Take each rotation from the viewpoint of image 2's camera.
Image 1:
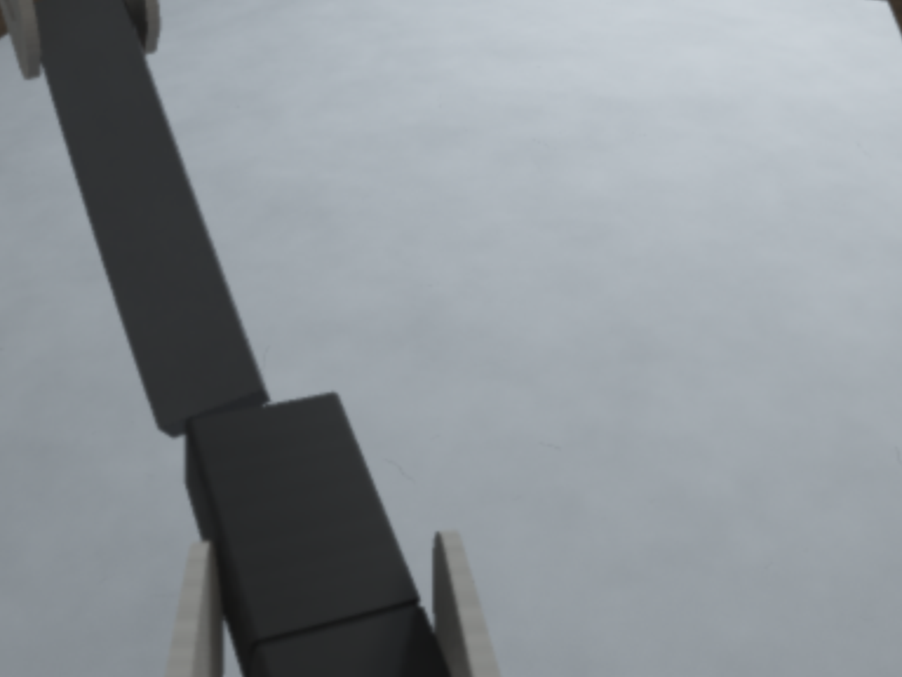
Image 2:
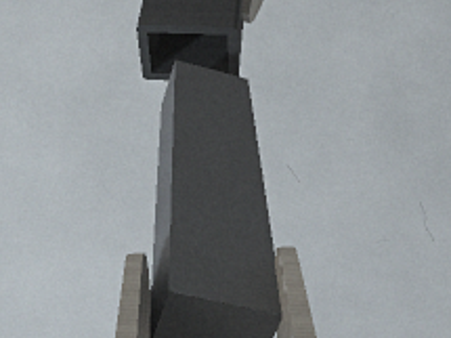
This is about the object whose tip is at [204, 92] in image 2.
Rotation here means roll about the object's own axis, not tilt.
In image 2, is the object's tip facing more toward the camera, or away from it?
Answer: away
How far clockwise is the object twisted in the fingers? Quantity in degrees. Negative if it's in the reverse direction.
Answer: 18.6
